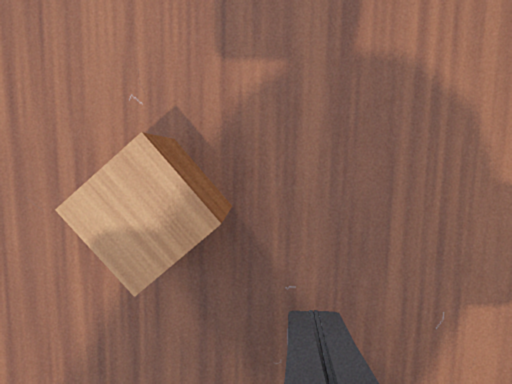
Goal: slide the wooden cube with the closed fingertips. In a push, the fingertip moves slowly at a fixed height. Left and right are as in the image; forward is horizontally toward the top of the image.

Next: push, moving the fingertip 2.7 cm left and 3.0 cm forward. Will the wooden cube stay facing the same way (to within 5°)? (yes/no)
no

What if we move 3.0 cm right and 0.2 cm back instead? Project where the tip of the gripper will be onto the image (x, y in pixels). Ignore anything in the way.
(421, 324)

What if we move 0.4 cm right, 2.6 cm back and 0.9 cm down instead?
(321, 383)

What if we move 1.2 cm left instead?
(268, 315)
